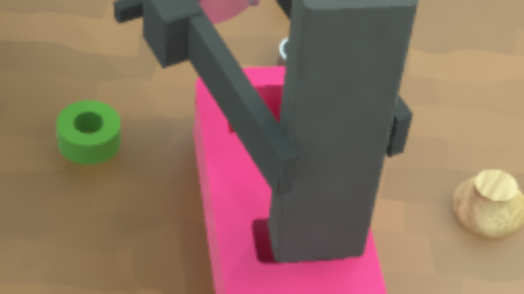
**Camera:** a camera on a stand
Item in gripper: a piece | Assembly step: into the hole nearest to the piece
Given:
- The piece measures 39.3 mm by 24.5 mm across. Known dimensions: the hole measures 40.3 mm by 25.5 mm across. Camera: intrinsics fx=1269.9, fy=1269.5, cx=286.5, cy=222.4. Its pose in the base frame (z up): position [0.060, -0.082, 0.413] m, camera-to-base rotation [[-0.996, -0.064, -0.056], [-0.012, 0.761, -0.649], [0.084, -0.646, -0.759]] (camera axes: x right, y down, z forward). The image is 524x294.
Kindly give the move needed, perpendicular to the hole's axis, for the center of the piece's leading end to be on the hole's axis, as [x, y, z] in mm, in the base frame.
[6.6, 0.8, 0.0]

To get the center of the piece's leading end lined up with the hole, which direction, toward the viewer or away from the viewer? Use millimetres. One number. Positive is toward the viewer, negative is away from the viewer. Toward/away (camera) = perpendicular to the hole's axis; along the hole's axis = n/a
2

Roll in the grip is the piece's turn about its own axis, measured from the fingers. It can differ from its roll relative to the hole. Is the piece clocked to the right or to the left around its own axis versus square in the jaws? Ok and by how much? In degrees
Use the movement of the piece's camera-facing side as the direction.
left, 20°

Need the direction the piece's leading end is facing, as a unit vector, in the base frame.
[0.00, -0.05, -1.00]

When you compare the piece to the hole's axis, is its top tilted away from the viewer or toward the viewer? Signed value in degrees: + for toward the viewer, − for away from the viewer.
3

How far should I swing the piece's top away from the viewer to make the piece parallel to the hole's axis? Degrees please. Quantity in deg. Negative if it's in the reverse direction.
3

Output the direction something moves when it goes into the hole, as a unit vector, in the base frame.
[0.00, 0.00, -1.00]

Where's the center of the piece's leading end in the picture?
(316, 236)

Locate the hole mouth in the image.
(300, 238)

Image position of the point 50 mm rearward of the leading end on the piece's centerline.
(328, 161)

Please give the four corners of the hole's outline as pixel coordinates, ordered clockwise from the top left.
(250, 218), (341, 213), (351, 259), (257, 265)

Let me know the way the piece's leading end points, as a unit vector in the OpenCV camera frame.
[-0.08, 0.61, 0.79]

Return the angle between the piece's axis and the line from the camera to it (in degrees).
38°

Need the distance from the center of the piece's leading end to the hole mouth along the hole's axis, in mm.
1 mm

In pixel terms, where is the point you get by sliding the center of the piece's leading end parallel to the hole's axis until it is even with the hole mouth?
(315, 238)

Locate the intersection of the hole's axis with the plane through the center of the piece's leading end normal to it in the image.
(300, 237)
